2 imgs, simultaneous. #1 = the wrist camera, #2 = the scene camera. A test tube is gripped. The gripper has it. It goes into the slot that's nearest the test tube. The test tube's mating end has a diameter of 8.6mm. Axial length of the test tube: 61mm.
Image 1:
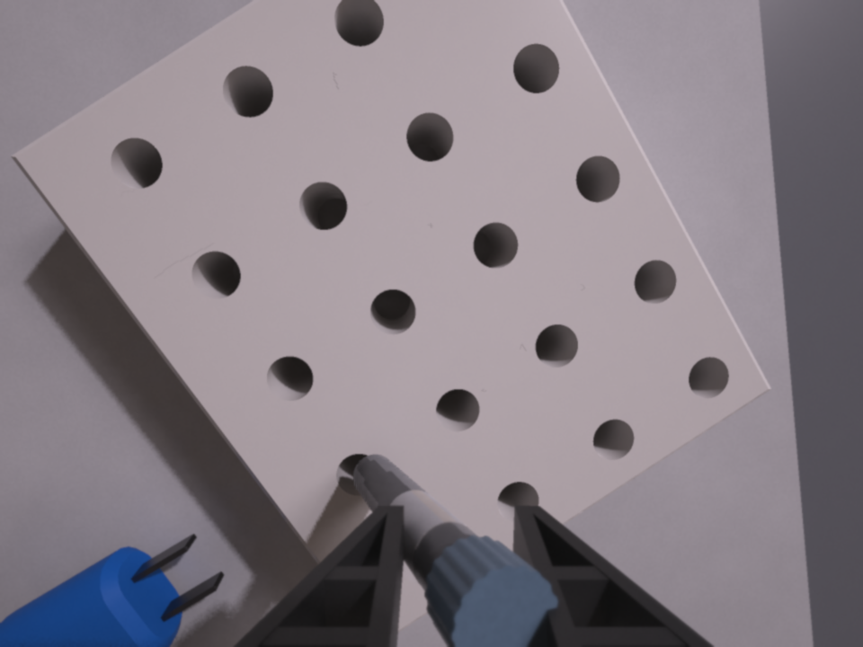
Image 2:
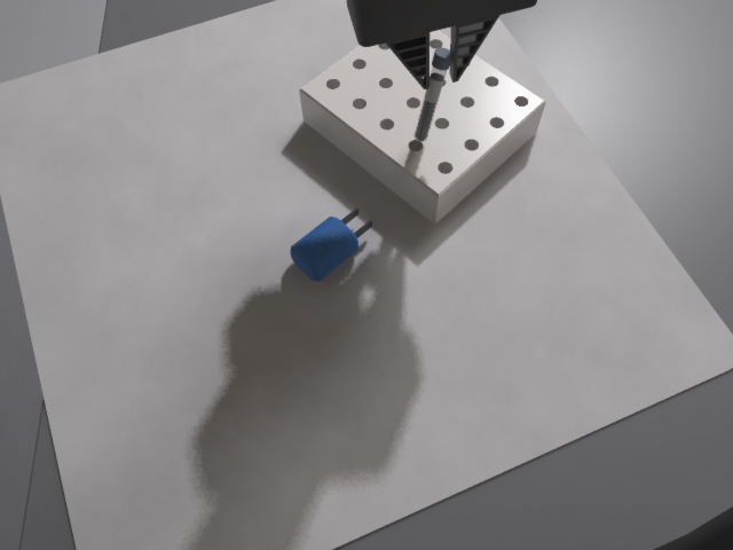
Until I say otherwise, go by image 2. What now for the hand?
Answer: Swing the test tube's rear end 9° left and 14° towards the camera, pivoting on its tip. Move the test tube 2.5 mm left and 2.7 mm towards the camera. Then slide it straight in.
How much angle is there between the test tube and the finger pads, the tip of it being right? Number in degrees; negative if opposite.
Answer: -18
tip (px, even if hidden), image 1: (373, 474)
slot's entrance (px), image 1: (358, 474)
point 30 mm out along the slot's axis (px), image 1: (348, 555)
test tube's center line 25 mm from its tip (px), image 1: (404, 509)
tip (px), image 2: (420, 138)
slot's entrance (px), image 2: (415, 145)
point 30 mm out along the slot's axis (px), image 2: (417, 113)
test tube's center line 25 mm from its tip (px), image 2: (429, 105)
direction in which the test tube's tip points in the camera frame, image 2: [-0.17, 0.65, 0.74]
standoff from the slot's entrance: 4.1 mm
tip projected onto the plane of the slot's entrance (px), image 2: (419, 142)
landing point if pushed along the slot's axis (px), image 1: (373, 466)
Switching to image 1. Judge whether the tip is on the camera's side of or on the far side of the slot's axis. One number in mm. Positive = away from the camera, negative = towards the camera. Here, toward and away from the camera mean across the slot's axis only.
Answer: -2.1
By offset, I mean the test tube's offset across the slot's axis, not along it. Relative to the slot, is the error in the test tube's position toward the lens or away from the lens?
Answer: Toward the lens
